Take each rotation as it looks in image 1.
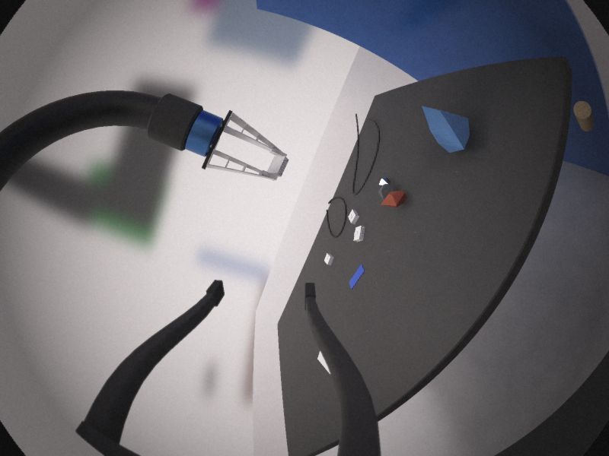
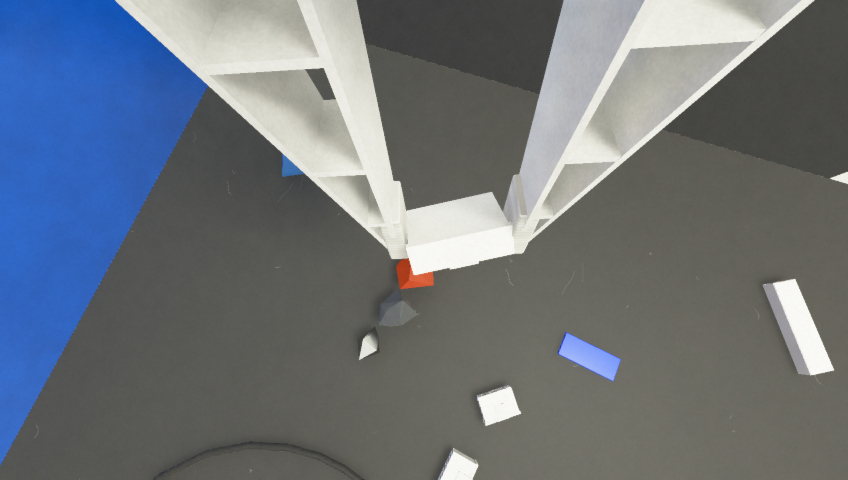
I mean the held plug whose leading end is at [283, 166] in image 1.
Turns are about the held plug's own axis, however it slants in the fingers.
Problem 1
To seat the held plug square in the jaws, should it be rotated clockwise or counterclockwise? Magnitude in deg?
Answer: counterclockwise, 8°
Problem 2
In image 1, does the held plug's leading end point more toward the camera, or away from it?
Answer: toward
